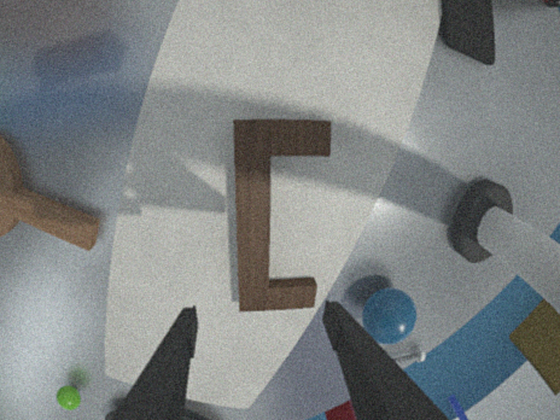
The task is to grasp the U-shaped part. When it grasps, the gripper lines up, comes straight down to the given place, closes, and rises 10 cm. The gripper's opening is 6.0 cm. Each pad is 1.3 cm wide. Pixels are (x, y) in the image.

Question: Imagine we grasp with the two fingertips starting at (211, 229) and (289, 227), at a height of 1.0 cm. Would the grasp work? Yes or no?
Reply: Yes
